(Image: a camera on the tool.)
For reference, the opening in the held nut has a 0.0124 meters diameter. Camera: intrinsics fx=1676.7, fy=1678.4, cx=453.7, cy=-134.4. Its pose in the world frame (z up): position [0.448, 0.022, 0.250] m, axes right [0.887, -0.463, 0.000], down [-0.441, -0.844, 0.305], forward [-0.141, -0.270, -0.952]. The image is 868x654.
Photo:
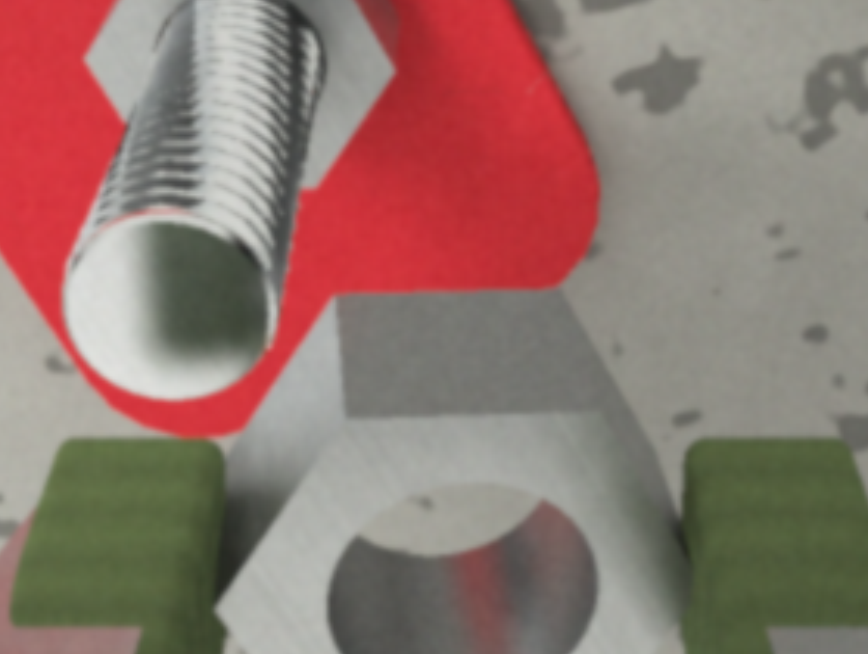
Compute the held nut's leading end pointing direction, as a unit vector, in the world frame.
[-0.10, 0.05, -0.99]
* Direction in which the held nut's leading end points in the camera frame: [-0.11, -0.30, 0.95]
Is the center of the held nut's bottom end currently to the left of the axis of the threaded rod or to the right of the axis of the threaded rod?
Right
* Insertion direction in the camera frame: [0.00, -0.30, 0.95]
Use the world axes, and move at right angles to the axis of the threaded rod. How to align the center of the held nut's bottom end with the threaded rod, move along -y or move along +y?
+y
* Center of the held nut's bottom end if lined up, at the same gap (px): (148, 381)
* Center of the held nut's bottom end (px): (440, 454)
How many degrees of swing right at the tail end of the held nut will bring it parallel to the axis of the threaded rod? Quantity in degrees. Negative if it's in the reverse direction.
-6
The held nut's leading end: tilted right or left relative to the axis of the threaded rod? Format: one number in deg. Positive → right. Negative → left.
-6
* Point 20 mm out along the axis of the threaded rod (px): (91, 576)
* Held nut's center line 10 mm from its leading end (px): (463, 595)
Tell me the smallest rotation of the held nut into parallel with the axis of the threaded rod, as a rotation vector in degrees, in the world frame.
[-3, -6, 0]
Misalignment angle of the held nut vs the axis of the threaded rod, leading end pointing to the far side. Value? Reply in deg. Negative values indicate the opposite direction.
1
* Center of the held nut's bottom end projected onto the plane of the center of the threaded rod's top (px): (441, 380)
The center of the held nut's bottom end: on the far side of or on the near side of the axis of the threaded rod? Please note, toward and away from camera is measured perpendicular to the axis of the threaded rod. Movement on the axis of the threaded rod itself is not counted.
Far side
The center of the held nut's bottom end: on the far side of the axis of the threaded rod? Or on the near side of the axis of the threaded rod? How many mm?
2.1 mm to the far side
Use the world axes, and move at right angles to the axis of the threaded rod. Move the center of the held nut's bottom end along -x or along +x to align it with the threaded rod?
-x
